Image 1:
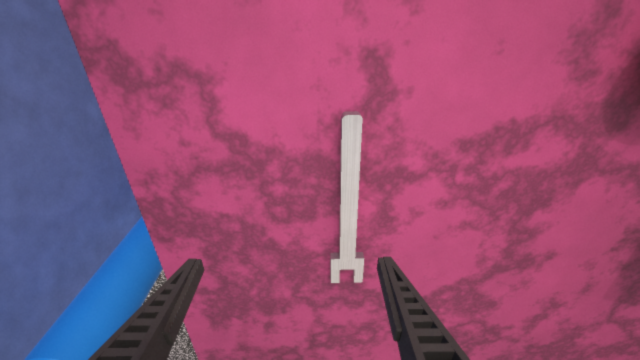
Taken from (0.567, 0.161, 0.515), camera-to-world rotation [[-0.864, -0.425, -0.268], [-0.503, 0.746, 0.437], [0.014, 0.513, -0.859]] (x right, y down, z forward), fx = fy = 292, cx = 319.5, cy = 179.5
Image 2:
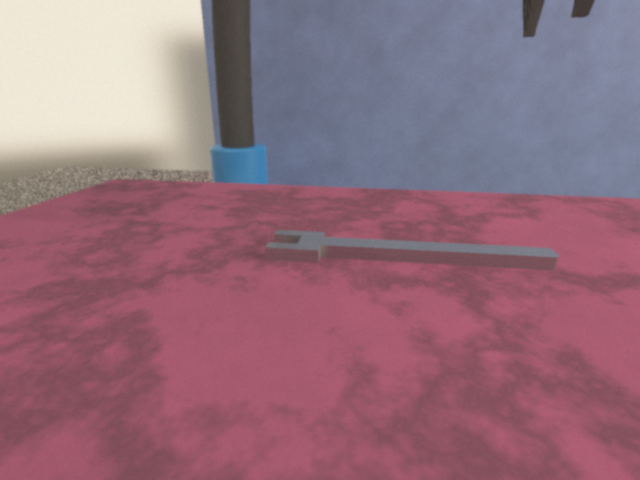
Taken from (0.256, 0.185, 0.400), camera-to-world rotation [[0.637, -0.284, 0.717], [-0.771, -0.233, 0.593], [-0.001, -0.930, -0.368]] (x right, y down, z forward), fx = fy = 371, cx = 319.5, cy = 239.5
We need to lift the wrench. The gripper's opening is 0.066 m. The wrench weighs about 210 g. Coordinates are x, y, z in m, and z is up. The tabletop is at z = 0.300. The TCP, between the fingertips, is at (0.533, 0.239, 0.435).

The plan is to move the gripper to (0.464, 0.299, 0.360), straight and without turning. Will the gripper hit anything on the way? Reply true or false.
false
